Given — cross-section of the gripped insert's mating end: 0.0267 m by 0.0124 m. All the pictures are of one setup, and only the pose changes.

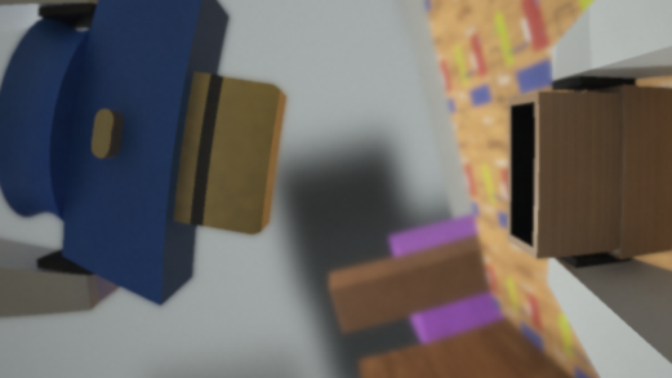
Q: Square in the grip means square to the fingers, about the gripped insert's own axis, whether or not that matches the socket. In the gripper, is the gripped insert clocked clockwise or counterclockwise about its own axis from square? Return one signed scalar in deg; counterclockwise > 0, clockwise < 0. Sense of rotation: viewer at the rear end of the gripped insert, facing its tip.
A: 2.0
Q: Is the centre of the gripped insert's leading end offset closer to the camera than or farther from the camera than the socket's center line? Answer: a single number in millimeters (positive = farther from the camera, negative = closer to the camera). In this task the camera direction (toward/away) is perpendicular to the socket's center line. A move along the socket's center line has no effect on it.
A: 1.7

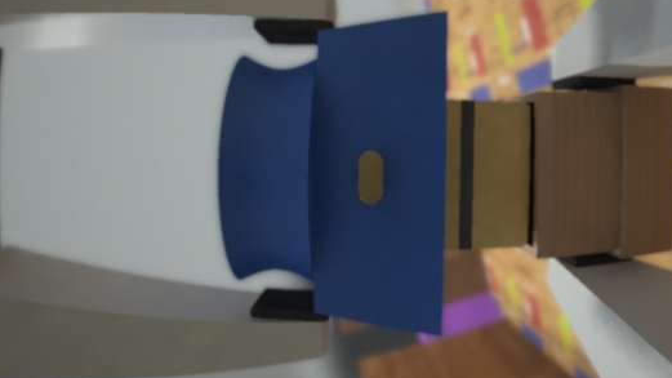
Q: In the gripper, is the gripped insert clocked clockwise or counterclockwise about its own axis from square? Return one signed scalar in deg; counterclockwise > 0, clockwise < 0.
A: 0.0
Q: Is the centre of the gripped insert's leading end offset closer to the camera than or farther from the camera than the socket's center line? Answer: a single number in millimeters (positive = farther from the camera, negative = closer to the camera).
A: -0.1

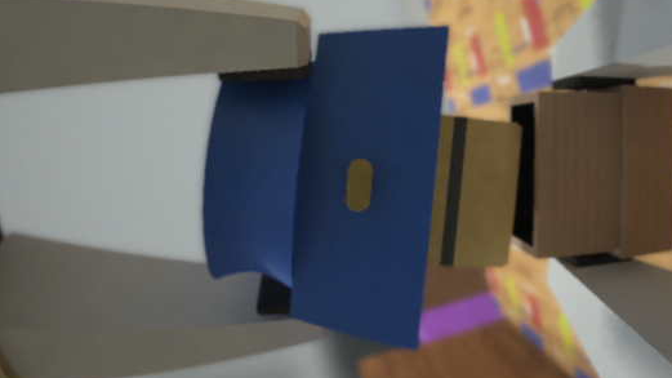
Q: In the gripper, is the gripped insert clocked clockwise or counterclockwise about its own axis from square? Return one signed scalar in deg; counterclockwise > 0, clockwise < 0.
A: 25.4
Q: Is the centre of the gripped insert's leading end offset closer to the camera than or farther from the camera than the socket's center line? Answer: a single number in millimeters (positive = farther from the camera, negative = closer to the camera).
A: 1.1

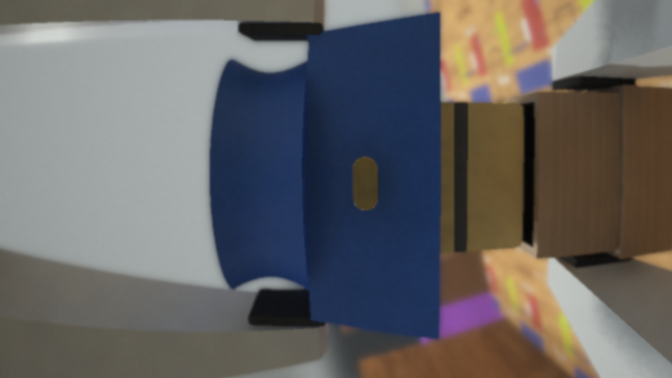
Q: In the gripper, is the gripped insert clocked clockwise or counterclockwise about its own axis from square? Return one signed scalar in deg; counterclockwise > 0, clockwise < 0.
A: 5.3
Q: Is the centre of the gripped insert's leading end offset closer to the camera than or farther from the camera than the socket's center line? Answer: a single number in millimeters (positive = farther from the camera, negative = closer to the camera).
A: 0.0

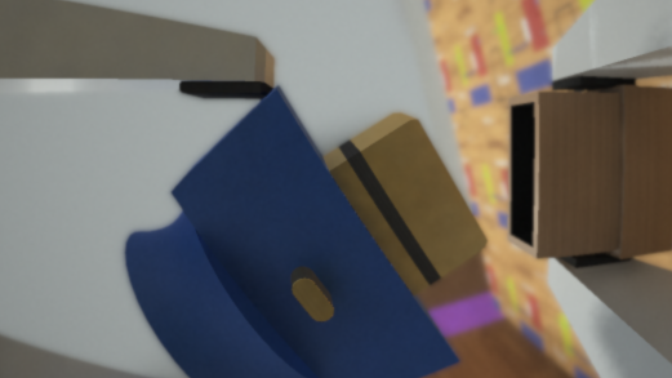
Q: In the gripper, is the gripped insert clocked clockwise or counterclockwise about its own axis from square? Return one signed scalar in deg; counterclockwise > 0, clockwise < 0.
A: -9.5
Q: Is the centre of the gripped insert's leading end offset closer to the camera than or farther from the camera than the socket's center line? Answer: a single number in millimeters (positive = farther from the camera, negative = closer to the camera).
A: -4.3
